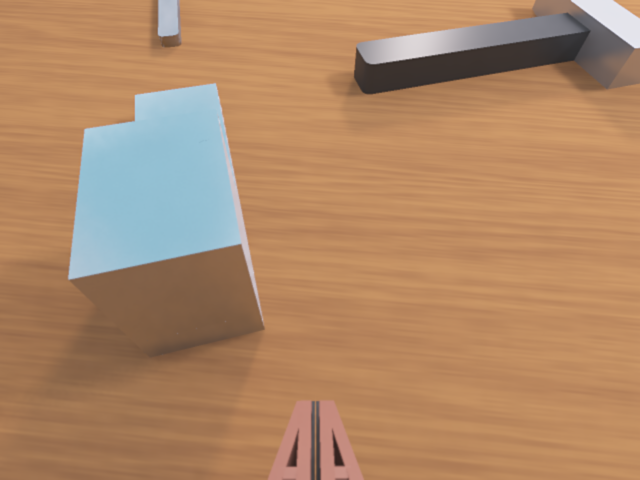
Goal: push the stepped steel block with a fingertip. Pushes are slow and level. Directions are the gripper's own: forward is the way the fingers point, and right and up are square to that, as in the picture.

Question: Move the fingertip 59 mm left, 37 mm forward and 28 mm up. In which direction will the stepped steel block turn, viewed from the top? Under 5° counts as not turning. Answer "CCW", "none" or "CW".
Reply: CW

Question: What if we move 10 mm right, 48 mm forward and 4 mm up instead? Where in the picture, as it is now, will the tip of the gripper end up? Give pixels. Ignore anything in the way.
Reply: (344, 304)

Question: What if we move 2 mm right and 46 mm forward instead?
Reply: (321, 317)

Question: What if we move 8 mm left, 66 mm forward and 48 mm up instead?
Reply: (291, 167)

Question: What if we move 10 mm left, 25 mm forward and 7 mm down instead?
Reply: (281, 373)

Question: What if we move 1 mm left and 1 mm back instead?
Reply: (310, 416)

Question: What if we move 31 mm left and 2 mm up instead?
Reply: (182, 406)

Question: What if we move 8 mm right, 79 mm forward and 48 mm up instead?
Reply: (334, 165)

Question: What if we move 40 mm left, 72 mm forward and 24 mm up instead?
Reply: (211, 230)
